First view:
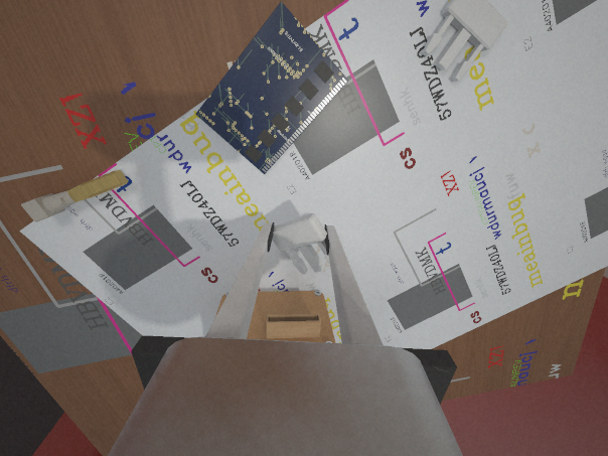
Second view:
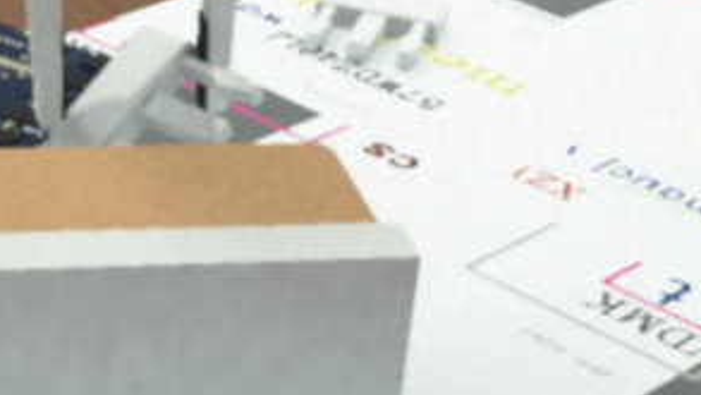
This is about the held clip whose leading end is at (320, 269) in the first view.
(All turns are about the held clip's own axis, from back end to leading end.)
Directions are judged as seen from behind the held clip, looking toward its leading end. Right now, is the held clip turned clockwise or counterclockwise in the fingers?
Clockwise
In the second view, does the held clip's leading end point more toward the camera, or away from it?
Toward
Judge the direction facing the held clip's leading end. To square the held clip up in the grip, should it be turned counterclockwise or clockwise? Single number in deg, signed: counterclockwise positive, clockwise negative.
-29
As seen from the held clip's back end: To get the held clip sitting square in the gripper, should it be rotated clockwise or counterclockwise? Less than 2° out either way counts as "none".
Counterclockwise
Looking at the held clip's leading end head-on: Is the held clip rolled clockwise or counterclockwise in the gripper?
Counterclockwise
